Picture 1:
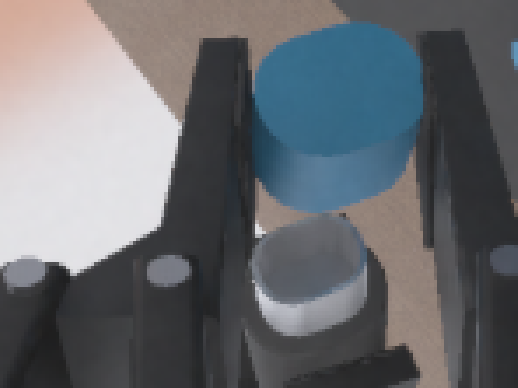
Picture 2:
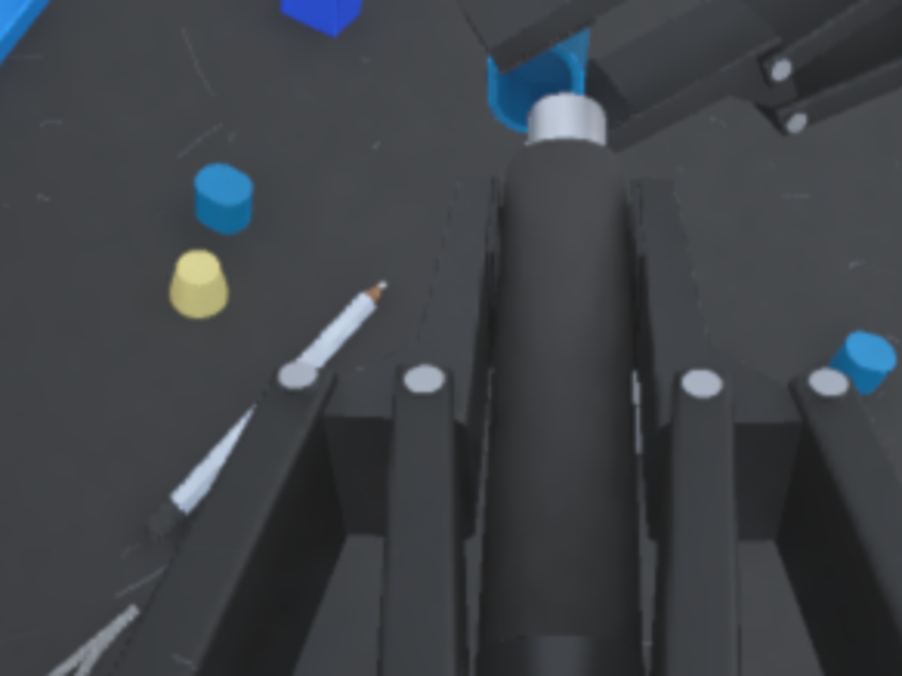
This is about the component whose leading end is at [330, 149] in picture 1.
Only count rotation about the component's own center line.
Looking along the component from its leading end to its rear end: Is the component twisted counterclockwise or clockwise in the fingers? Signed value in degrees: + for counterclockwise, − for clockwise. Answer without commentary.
-21

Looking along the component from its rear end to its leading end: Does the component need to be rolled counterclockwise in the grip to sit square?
no

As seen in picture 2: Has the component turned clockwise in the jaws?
yes

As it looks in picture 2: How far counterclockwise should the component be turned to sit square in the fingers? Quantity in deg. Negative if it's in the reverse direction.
21

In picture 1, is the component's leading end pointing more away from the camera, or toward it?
away
